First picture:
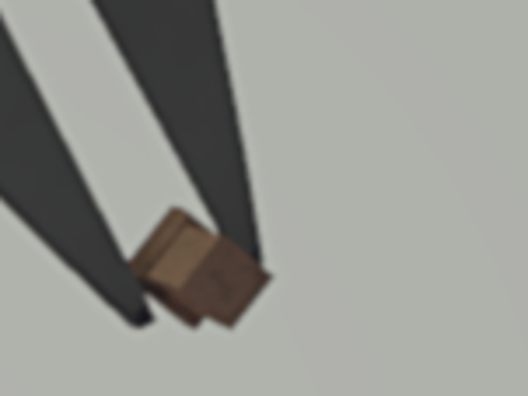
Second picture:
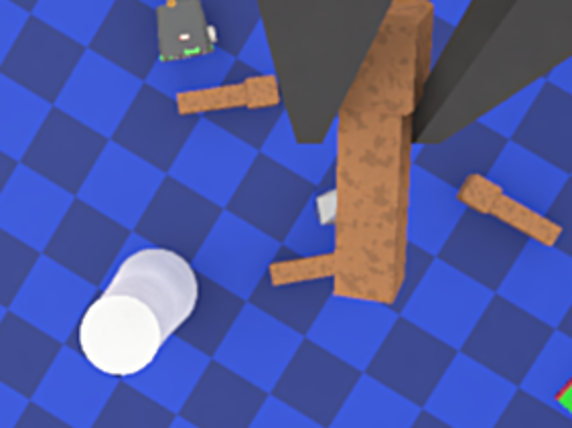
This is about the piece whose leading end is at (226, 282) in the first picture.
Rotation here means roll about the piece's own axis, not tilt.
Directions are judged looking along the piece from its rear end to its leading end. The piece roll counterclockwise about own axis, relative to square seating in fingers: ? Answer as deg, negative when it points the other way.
-26
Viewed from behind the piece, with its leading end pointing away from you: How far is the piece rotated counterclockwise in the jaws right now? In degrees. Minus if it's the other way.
-26
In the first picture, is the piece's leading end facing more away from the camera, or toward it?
toward
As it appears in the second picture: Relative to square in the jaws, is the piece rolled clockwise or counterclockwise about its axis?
clockwise
